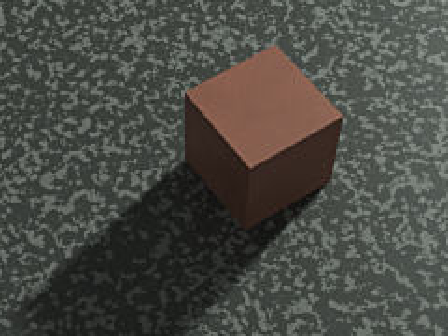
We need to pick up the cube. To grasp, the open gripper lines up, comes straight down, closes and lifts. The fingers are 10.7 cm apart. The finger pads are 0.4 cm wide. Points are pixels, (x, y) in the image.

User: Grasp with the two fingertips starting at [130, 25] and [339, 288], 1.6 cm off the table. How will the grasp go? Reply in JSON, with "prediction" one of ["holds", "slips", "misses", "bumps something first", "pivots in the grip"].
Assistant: {"prediction": "holds"}
